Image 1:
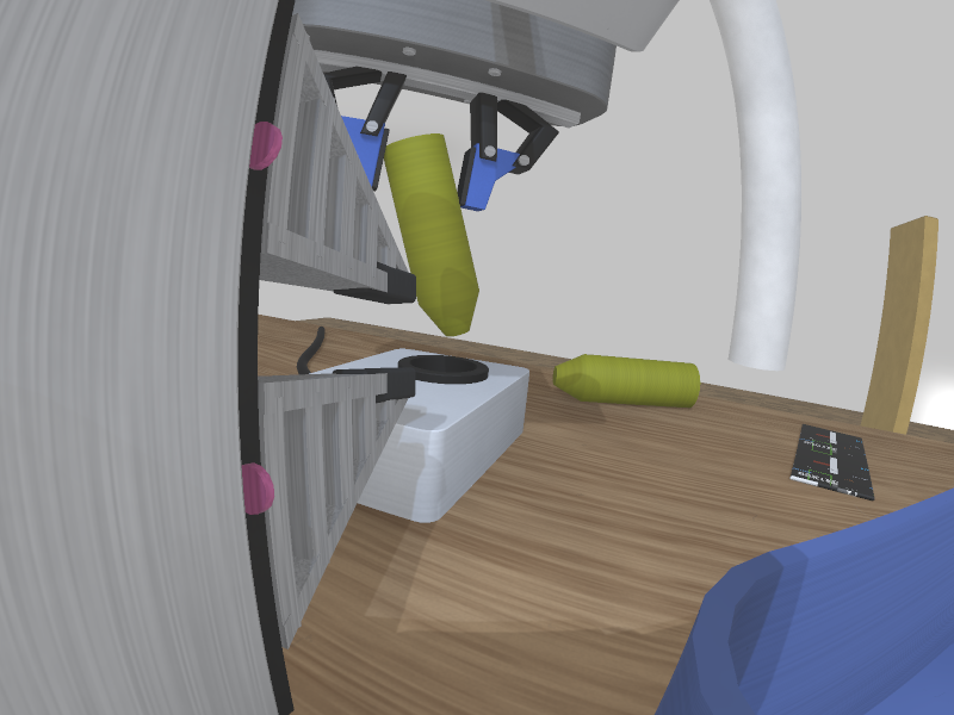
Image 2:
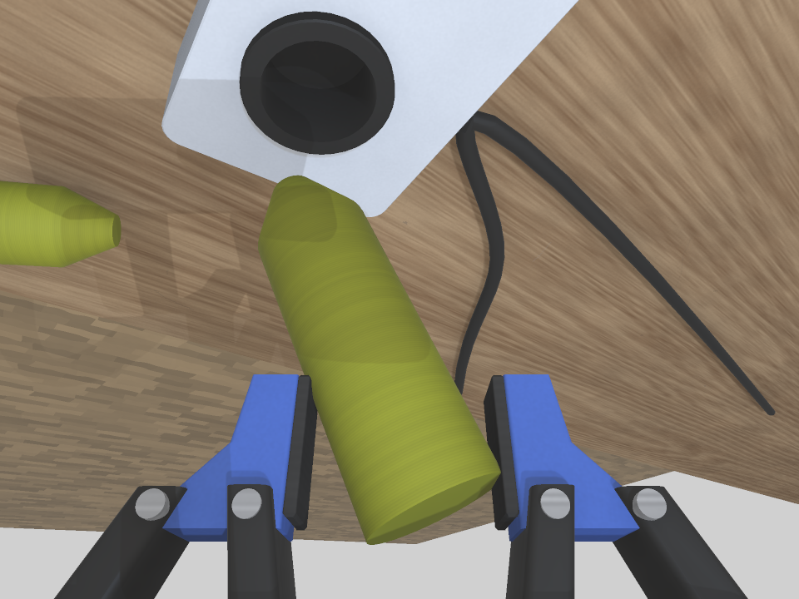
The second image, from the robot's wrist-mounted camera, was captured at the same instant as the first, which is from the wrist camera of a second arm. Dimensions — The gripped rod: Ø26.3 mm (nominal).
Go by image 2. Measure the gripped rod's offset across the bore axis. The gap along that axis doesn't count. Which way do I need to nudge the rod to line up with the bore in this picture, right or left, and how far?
Right, 6.2 mm

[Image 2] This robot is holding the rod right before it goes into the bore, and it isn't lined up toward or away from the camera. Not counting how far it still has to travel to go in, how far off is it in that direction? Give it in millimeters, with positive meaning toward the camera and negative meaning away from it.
-21.6 mm

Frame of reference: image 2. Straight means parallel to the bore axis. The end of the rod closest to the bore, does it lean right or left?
It leans left.

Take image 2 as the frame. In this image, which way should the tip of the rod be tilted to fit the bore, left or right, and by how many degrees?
Right, 18 degrees

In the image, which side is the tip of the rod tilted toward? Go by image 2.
Left
